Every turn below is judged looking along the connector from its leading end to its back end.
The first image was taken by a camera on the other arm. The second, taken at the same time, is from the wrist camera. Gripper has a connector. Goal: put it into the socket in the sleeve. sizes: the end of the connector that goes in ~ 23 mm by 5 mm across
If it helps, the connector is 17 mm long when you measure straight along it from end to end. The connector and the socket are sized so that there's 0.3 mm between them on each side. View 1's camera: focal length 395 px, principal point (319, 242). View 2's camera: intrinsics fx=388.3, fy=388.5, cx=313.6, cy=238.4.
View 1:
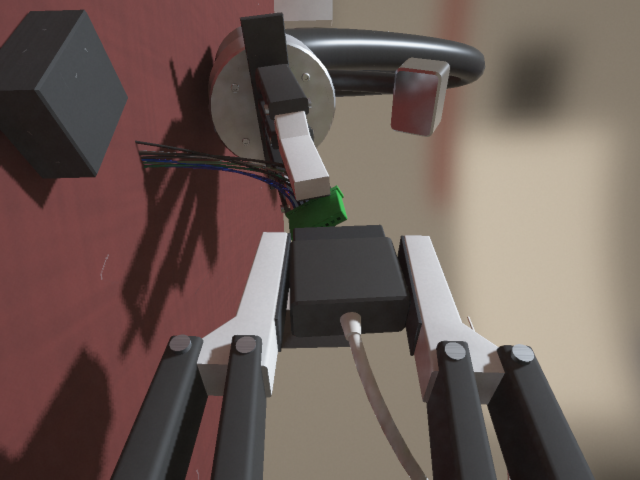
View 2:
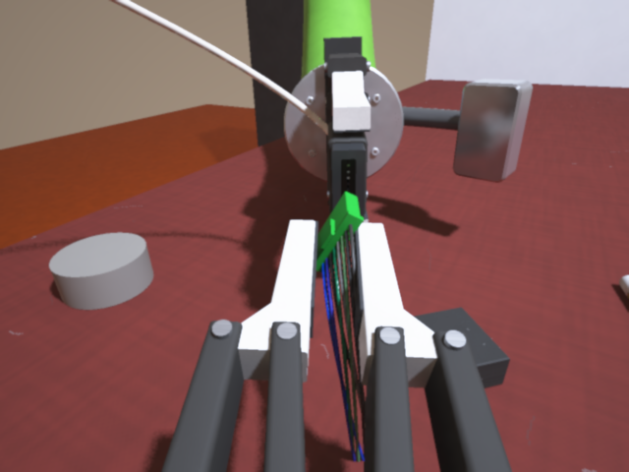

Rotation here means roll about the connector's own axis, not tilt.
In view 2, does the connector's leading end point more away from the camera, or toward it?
Away
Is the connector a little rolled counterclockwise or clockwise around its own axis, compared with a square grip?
Counterclockwise
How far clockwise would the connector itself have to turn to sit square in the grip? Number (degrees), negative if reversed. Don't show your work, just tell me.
26.1
